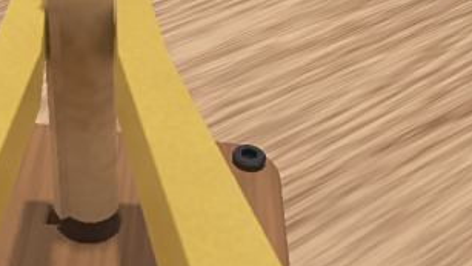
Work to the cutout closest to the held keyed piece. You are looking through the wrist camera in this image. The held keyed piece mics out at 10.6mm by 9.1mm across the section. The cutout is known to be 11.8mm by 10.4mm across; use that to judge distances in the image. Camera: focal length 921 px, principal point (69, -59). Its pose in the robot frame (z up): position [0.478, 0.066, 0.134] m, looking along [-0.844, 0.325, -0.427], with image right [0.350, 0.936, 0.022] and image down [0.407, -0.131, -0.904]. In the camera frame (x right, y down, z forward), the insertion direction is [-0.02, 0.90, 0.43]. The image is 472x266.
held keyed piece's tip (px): (91, 203)
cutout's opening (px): (88, 218)
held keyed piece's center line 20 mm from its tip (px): (86, 101)
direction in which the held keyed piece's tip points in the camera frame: [0.04, 0.91, 0.42]
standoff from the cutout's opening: 2 mm
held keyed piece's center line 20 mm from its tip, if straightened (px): (95, 102)
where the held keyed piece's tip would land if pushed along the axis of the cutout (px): (90, 212)
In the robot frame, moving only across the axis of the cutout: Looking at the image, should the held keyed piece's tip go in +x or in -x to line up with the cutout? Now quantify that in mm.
+x, 1 mm
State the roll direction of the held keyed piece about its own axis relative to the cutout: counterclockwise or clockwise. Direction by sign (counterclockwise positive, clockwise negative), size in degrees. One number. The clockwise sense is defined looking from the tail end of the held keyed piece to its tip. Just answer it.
34
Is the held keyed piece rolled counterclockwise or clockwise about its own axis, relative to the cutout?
counterclockwise
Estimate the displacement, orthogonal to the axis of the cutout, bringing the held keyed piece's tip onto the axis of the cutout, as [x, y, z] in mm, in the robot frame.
[1.3, -0.9, 0.0]
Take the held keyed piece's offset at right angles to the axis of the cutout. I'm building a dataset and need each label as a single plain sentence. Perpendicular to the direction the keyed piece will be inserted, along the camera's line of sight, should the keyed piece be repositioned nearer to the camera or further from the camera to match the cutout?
It should be repositioned nearer to the camera.
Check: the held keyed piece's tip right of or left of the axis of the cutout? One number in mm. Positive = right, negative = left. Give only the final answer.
0
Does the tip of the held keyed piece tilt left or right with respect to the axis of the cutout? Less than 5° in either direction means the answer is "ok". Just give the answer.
ok
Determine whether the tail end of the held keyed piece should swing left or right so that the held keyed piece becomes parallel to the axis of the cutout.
right
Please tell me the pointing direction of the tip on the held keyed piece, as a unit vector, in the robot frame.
[0.03, 0.06, -1.00]
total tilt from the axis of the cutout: 4°
